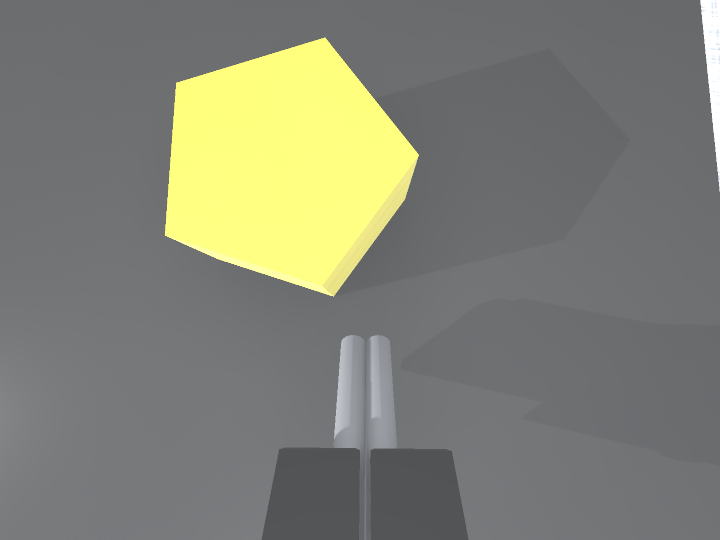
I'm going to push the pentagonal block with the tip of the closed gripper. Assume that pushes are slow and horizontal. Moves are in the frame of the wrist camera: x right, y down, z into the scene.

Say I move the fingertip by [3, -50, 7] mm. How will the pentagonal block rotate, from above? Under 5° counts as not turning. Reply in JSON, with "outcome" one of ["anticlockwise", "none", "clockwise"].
{"outcome": "anticlockwise"}

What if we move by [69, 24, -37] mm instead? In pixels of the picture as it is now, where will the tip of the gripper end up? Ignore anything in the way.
[680, 505]

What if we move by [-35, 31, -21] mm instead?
[232, 491]
